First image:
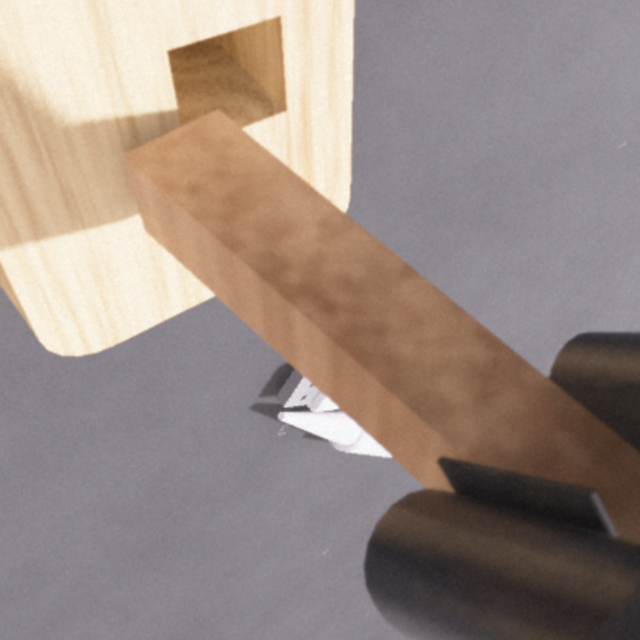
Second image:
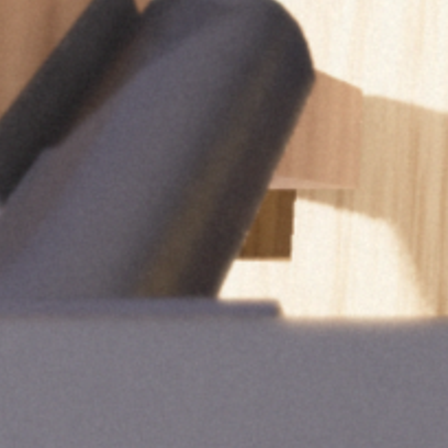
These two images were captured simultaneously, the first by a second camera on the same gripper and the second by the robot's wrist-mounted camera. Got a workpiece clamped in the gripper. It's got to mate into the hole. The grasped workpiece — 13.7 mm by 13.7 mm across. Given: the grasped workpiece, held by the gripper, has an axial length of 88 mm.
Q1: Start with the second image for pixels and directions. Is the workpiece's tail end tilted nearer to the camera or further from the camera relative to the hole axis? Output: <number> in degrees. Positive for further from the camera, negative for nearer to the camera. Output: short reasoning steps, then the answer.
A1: If it were straight, the workpiece would be seen about 14° from end-on
It's seen about 21° from end-on
Its tail end leans 21 - 14 = 7° further from the camera, so its tip points nearer to the camera
Answer: 7
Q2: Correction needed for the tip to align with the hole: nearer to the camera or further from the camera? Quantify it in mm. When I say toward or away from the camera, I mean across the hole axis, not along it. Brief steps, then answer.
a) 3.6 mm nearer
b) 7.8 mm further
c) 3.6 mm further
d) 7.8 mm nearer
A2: The second image: tip at (311, 138), hole at (236, 203)
The first image: tip at (180, 170), hole at (232, 83)
Let g be the gap along the axis, d the offset away from the second image's camera, and s the offset downward in the second image
s ≈ -10.7 mm
In the second image it looks -8.0 mm out along the axis: 0.29 g + 0.95 d + 0.11 s = -8.0
In the first image it looks 3.4 mm out along the axis: 0.71 g + 0.47 d - 0.52 s = 3.4
Solving: g = 2.1 mm, d = -7.8 mm
Answer: b
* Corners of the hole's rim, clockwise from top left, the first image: (166, 50), (281, 14), (287, 111), (185, 150)
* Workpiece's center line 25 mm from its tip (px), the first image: (309, 282)
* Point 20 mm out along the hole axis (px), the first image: (323, 174)
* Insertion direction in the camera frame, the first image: [-0.68, -0.65, 0.34]
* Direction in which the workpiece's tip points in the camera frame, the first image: [-0.75, -0.60, 0.27]
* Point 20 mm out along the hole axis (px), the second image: (184, 198)
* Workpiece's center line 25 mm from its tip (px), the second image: (232, 117)
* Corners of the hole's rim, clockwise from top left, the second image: (181, 144), (299, 147), (291, 262), (172, 260)
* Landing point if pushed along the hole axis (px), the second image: (314, 139)
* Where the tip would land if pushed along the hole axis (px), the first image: (172, 162)
